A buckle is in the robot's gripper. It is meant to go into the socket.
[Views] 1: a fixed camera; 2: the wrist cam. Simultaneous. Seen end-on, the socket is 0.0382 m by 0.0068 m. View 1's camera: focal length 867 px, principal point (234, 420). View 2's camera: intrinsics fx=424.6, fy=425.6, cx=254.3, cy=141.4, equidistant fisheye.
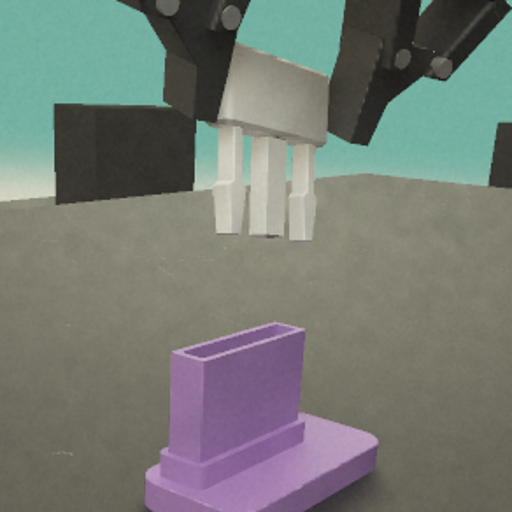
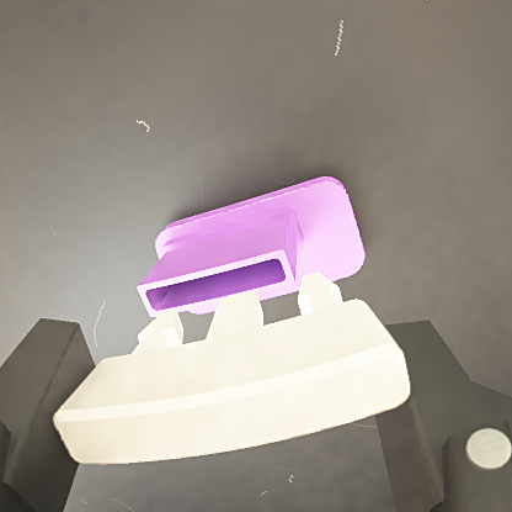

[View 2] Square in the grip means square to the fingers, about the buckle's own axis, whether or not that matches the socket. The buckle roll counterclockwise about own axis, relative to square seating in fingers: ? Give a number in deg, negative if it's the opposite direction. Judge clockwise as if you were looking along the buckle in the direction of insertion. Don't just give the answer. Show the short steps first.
Across its leading end, its midline runs from (163, 324) to (322, 283)
Square in the fingers, that would run from (159, 304) to (325, 304)
So it's rolled about 15° counterclockwise
Answer: 15
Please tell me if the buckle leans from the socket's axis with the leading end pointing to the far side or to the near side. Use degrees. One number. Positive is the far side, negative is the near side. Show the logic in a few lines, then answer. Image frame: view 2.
If it were straight, the buckle would be seen about 31° from end-on
It's seen about 19° from end-on
Its back end leans 31 - 19 = 12° to the near side, so its leading end points to the far side
Answer: 12
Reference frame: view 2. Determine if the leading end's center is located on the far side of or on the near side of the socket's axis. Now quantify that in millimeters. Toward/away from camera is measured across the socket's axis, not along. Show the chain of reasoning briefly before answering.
View 2: leading end at (241, 306), socket at (212, 287)
View 1: leading end at (266, 237), socket at (242, 340)
Let g be the gap along the axis, d the offset away from view 2's camera, and s the offset to the right in view 2
s ≈ 7.6 mm
In view 2 it looks 1.1 mm out along the axis: 0.5 g + 0.86 d - 0.06 s = 1.1
In view 1 it looks 25.8 mm out along the axis: 0.96 g - 0.26 d + 0.07 s = 25.8
Solving: g = 23.2 mm, d = -11.7 mm
Answer: Near side, 11.7 mm
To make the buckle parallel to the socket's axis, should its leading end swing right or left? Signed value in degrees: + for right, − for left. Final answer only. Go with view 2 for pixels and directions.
1
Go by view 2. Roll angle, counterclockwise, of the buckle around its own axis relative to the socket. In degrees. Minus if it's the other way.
-2
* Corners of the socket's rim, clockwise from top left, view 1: (180, 352), (276, 324), (297, 329), (202, 358)
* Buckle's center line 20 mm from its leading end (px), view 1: (269, 154)
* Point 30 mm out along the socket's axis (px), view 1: (249, 215)
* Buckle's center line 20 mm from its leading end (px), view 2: (234, 347)
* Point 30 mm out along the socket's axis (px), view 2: (181, 353)
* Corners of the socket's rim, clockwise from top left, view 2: (143, 290), (279, 256), (287, 280), (153, 311)
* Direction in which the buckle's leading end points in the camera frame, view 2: [0.02, 0.06, 1.00]
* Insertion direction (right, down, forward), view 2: [0.12, -0.13, 0.98]
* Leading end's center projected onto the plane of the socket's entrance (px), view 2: (255, 260)
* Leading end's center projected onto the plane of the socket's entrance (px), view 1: (260, 327)
